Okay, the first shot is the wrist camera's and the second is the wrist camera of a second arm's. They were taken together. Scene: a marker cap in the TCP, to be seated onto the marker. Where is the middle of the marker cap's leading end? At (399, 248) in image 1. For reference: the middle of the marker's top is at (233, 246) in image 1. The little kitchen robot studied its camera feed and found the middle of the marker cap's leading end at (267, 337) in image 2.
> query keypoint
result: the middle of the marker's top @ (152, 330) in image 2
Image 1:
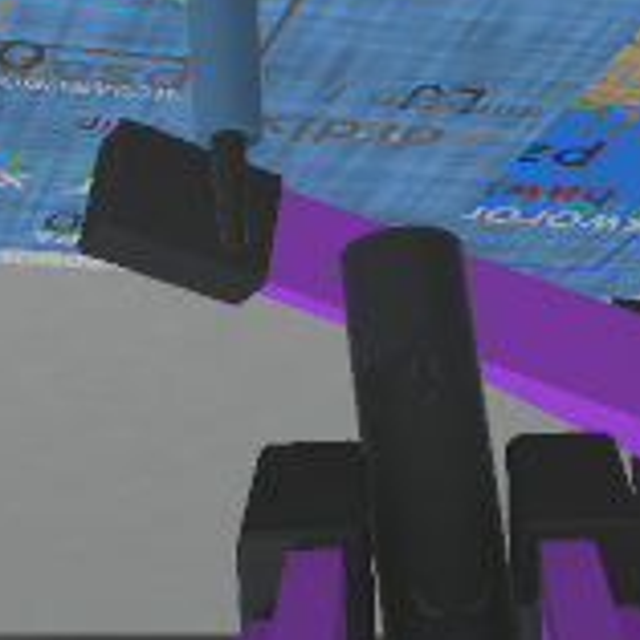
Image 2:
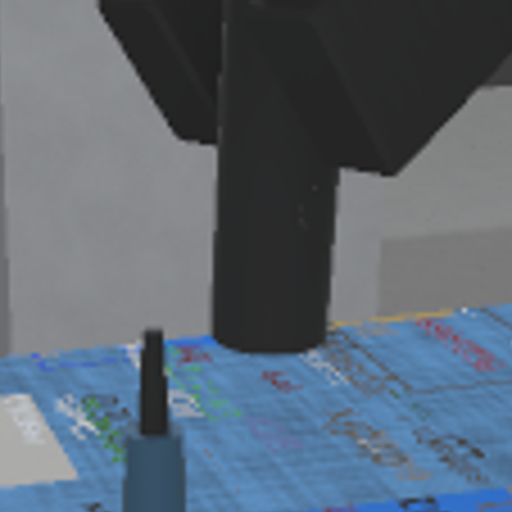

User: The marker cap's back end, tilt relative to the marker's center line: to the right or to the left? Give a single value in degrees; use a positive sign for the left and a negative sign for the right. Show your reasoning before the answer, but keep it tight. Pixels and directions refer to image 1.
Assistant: Leading end at (399, 248)
30 mm back along its center line: (450, 629)
If it were straight, that would be at (430, 631)
The difference has a component of 20.2 px to the right
At about 13.85 px/mm, that's 20.2 / 13.85 = 1.5 mm
Its back end leans asin(1.5 / 30) = 3° that way, so its leading end points to the left
Final answer: -3
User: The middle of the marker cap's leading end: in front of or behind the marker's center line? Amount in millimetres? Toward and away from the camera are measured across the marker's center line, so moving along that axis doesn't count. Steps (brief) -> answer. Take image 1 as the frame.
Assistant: Image 1: leading end at (399, 248), marker at (233, 246)
Image 2: leading end at (267, 337), marker at (152, 330)
Let g be the gap along the axis, d the offset away from image 1's camera, and s the offset to the right in image 1
s ≈ 12.9 mm
In image 1 it looks 0.8 mm out along the axis: 0.93 g + 0.37 d - 0.02 s = 0.8
In image 2 it looks 9.6 mm across the axis (right is positive): -0.83 d + 0.56 s = 9.6
Solving: g = 2.3 mm, d = -2.9 mm
Final answer: 2.9 mm in front
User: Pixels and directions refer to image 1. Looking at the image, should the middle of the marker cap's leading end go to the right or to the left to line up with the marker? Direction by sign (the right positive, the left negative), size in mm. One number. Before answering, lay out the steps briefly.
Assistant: Leading end at (399, 248), marker at (233, 246)
Gap along the axis ≈ 2.2 mm
Pushed straight on, it lands at (397, 222)
Its miss has a component of 165.0 px to the right
Scale that way ≈ 12.75 px/mm
Offset = 165.0 / 12.75 = 12.9 mm
Final answer: -12.9
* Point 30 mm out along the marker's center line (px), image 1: (251, 622)
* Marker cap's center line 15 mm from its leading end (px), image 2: (278, 160)
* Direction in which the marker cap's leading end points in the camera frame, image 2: [0.03, 0.89, 0.45]
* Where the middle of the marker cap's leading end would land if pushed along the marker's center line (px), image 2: (267, 361)
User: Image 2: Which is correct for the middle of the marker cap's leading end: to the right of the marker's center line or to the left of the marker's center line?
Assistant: Right
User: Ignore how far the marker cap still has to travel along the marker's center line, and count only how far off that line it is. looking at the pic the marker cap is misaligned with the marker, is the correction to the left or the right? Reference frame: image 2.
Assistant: to the left
